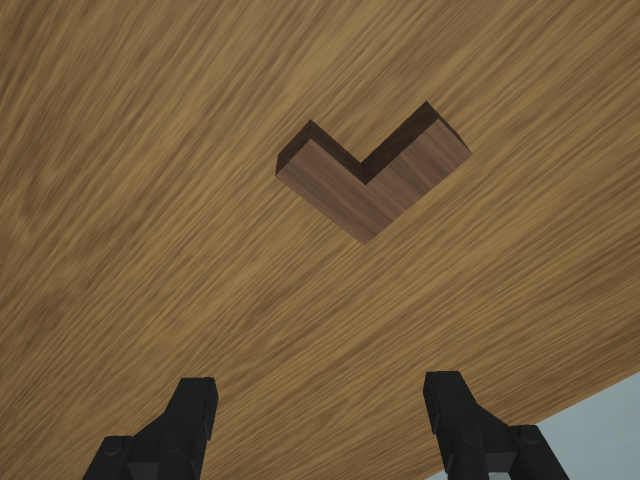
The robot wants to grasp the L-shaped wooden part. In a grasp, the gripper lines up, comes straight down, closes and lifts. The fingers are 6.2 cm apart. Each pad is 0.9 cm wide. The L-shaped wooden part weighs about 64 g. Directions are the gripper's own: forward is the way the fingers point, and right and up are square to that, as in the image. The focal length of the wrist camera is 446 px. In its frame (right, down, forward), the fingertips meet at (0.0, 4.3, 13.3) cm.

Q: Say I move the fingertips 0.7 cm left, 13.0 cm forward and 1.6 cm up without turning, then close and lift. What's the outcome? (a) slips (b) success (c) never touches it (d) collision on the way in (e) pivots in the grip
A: c
